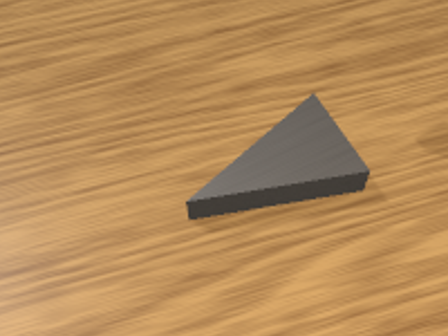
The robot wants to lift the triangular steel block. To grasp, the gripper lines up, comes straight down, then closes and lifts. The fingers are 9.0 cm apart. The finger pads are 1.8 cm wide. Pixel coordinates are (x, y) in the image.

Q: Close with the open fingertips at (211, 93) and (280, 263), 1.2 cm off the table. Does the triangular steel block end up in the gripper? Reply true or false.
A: true
